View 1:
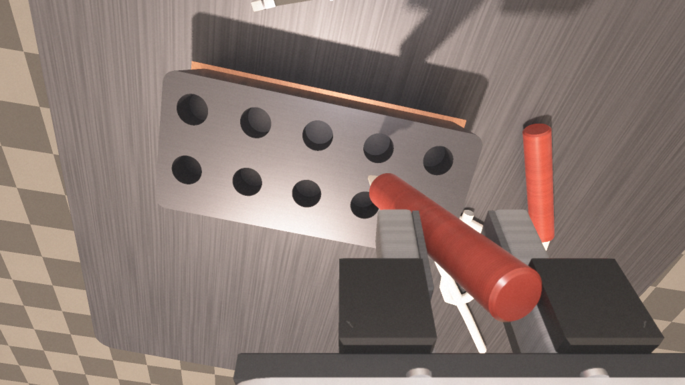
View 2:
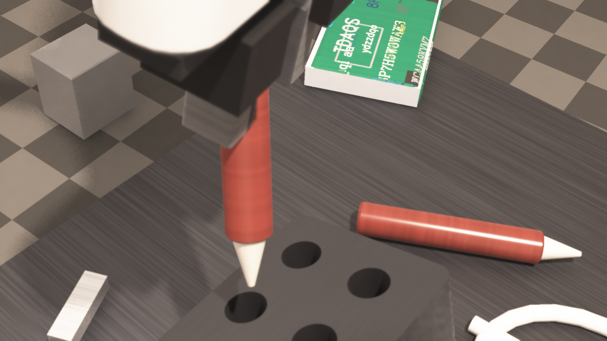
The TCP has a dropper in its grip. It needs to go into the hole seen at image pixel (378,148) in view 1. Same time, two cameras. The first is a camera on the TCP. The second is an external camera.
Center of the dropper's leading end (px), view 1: x=370, y=177
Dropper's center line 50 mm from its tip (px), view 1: x=426, y=222
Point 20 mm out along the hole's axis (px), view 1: x=382, y=158
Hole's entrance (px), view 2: x=245, y=307
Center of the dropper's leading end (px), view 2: x=251, y=285
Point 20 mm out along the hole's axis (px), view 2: x=231, y=260
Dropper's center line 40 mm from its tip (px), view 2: x=245, y=158
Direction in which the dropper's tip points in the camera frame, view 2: [0.01, 0.94, 0.35]
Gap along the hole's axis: 17 mm
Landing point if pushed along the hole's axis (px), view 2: x=262, y=324
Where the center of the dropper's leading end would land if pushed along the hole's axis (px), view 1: x=367, y=167

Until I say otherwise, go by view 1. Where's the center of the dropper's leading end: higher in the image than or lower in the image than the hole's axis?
Lower

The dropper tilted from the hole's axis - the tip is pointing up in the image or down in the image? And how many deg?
Up, 1°

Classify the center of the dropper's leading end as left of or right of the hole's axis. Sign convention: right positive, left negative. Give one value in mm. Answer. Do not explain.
-5

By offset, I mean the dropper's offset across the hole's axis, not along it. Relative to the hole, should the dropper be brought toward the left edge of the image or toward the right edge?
It should be brought toward the right edge.

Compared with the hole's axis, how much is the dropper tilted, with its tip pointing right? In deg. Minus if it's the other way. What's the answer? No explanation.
-17

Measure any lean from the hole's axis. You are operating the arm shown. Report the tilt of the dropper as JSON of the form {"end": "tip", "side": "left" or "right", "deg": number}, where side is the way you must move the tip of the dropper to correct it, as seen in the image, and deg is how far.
{"end": "tip", "side": "right", "deg": 17}

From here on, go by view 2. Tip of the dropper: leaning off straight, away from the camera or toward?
Toward

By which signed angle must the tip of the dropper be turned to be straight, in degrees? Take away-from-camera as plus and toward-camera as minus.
+12°

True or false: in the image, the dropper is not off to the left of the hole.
True

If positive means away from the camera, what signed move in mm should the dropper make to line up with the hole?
+10 mm
